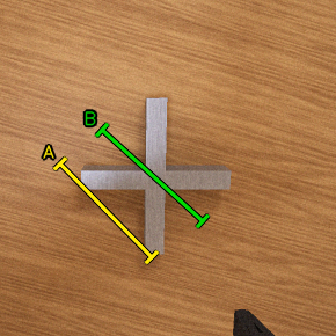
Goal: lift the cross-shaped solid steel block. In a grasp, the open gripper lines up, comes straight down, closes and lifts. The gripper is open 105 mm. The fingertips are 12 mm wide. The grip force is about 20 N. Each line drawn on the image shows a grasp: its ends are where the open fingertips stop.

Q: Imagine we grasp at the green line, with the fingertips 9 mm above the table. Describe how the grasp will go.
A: It's held firmly, and lifts cleanly.
